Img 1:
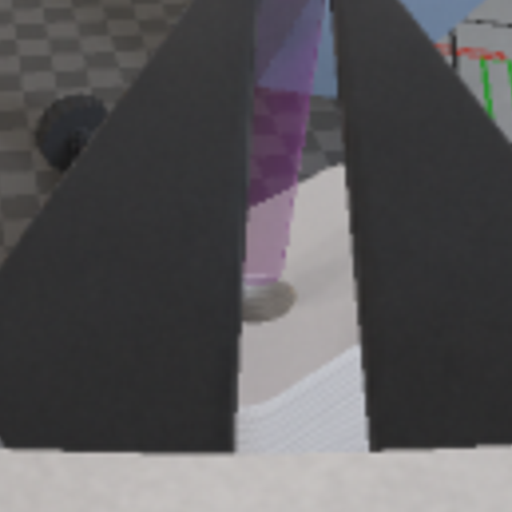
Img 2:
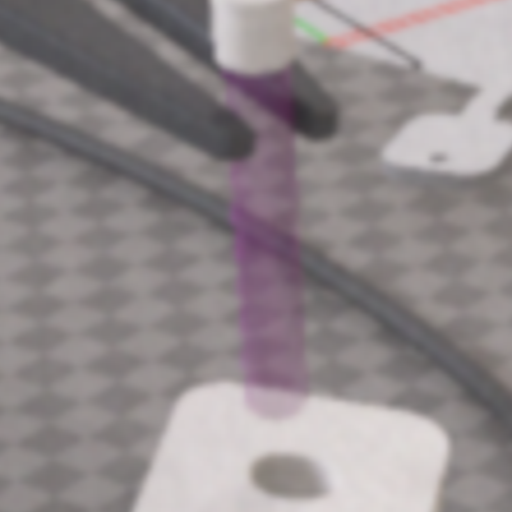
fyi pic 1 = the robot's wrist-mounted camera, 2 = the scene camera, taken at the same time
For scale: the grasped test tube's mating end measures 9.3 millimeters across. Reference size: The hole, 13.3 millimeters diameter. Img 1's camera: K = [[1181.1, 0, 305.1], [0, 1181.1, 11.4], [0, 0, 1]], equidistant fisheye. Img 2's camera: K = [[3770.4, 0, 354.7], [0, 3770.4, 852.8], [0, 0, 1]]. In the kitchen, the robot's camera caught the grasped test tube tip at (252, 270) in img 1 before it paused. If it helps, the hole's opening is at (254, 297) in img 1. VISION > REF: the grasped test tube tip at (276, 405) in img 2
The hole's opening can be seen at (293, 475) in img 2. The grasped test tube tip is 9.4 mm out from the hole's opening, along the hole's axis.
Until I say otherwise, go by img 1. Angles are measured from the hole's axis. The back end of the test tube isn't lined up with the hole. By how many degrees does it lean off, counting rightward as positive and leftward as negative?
+8°

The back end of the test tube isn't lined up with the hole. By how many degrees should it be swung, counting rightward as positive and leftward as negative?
-8°

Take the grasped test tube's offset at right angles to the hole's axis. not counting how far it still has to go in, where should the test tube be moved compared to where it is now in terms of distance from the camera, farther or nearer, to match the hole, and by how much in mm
farther, 5.6 mm

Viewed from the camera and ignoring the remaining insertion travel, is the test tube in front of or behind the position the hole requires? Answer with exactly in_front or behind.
in_front
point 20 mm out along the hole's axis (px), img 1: (250, 194)
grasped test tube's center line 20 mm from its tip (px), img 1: (268, 161)
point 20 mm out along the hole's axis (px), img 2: (305, 360)
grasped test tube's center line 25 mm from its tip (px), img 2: (268, 262)
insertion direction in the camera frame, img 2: [-0.10, 0.79, 0.60]
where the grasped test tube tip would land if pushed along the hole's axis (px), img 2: (271, 458)
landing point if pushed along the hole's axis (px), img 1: (254, 317)

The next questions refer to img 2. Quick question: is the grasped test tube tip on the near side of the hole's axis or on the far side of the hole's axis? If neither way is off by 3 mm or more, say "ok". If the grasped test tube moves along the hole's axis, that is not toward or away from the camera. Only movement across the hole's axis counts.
far side
